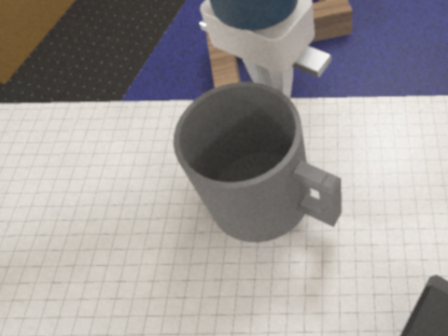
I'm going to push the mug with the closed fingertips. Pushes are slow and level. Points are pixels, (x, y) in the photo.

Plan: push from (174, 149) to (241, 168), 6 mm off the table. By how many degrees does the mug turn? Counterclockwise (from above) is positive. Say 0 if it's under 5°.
-8

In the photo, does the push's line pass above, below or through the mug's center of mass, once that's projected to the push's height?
Above it

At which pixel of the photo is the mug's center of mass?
(259, 174)

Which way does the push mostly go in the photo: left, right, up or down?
right
